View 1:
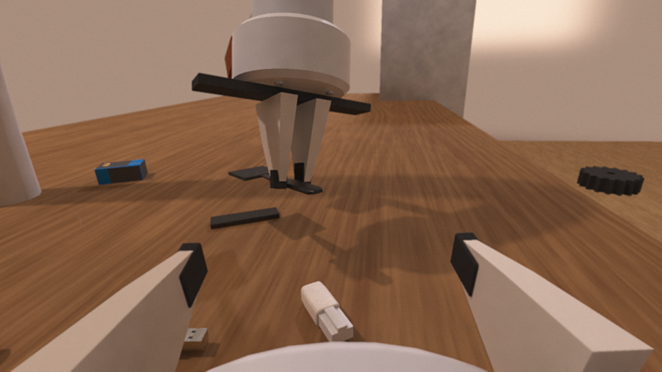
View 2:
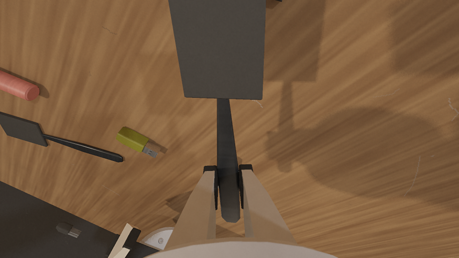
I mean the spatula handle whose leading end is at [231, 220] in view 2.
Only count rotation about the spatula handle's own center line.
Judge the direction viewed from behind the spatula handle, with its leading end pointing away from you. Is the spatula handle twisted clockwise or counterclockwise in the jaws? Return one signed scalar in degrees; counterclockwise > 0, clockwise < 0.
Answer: -11.6

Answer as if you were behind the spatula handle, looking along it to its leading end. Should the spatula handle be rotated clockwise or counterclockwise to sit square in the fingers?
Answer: counterclockwise

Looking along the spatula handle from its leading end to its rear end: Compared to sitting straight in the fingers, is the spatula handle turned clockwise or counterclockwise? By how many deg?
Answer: 11.6° counterclockwise

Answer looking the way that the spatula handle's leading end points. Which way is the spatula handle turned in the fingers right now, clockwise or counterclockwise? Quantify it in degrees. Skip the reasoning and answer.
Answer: 11.6° clockwise

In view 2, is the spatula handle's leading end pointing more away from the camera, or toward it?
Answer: away
